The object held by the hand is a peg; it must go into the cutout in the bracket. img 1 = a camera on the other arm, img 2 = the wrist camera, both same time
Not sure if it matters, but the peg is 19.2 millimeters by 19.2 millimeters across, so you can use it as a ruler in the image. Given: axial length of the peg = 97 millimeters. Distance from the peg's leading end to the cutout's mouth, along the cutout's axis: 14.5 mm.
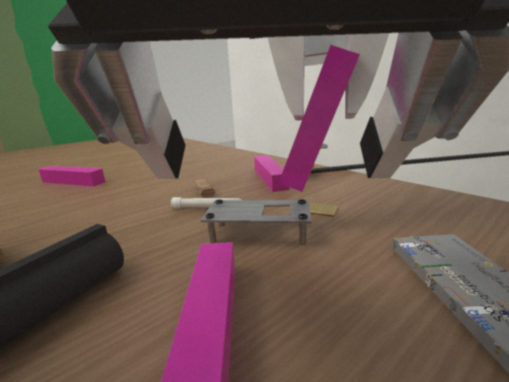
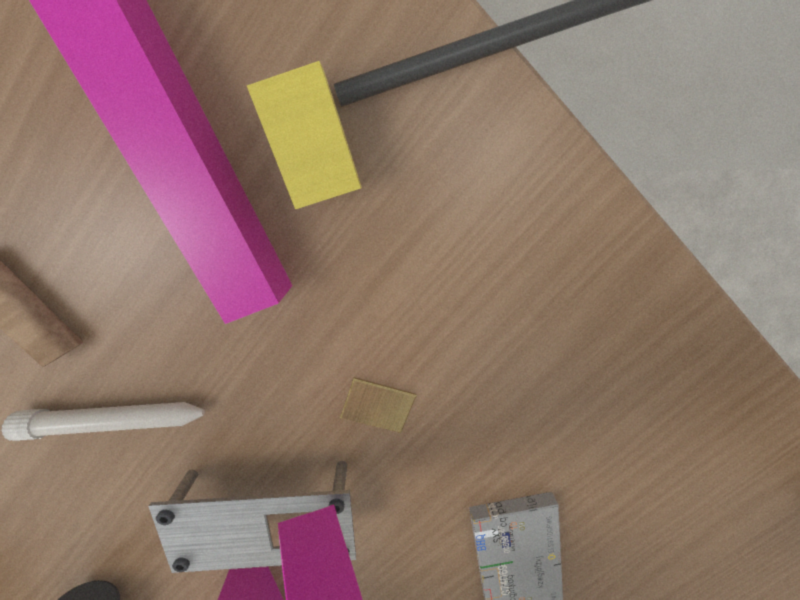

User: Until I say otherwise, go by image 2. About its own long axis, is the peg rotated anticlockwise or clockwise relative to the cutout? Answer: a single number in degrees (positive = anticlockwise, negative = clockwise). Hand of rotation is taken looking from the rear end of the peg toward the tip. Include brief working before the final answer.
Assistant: Across its tip, its midline runs from (279, 543) to (334, 524)
Matched to the cutout, that would run from (279, 545) to (334, 523)
So it's rolled about 4° clockwise
=> -4
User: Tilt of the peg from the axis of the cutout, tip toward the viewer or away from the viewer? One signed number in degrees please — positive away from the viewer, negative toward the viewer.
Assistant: 6
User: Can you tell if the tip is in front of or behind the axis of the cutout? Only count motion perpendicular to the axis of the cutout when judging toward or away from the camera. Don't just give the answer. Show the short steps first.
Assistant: Image 2: tip at (307, 534), cutout at (293, 531)
Image 1: tip at (291, 183), cutout at (276, 209)
Let g be the gap along the axis, d the offset away from image 2's camera, and s the offset to the right in image 2
s ≈ 5.6 mm
In image 2 it looks 0.0 mm out along the axis: 0.8 g + 0.6 d - 0.01 s = 0.0
In image 1 it looks 19.8 mm out along the axis: 0.91 g - 0.38 d - 0.14 s = 19.8
Solving: g = 14.6 mm, d = -19.3 mm
=> in front
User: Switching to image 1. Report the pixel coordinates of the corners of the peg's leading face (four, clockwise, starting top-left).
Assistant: (280, 176), (303, 184), (302, 192), (278, 183)
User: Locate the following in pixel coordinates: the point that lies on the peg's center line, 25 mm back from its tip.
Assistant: (302, 154)
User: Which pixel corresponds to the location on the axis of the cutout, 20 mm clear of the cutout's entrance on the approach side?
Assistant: (276, 184)
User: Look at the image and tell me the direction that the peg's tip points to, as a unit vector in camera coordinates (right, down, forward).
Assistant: [-0.30, 0.88, 0.37]
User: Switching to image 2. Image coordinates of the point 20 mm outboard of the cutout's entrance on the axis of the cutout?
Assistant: (280, 584)
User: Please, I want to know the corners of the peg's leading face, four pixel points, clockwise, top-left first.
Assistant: (277, 522), (333, 504), (335, 543), (281, 563)
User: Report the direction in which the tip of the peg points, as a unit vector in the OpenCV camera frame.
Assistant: [-0.40, -0.30, 0.86]
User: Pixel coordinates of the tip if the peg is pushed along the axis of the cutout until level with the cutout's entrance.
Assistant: (314, 499)
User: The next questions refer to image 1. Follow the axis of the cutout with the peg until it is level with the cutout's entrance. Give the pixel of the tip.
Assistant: (291, 201)
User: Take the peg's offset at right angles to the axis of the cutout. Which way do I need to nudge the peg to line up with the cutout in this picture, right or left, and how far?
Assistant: Left, 11.3 mm
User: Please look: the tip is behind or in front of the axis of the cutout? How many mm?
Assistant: 16.4 mm behind
